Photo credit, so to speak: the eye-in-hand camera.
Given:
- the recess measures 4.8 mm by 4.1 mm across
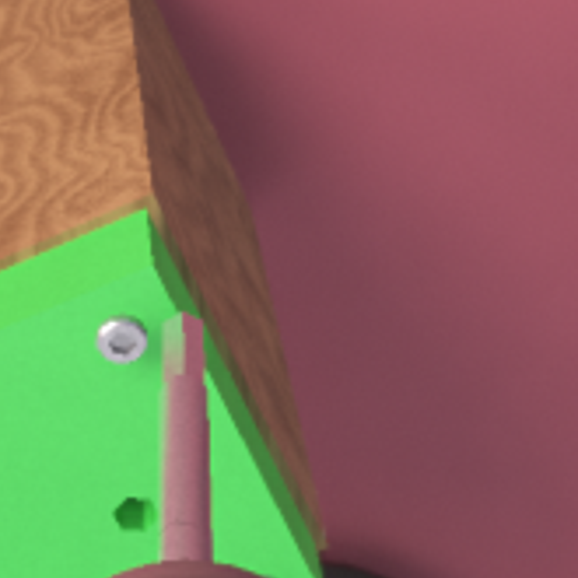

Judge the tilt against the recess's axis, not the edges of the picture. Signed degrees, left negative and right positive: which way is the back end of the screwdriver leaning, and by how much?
-4°

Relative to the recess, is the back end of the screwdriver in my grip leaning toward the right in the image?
No

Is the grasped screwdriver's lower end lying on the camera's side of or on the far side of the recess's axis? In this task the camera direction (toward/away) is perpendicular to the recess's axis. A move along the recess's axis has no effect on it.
camera's side

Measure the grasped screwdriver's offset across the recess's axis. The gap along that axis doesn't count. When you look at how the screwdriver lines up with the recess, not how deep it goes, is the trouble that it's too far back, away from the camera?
No

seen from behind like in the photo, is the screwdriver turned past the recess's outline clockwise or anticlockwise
clockwise
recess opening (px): (135, 514)
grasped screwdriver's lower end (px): (183, 329)
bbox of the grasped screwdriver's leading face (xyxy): [163, 311, 203, 347]
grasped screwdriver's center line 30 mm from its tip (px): (185, 548)
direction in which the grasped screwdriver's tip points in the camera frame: [0.05, -0.61, 0.79]
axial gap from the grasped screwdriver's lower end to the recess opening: 2.4 mm
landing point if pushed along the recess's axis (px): (181, 315)
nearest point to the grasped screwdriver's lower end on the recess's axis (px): (137, 530)
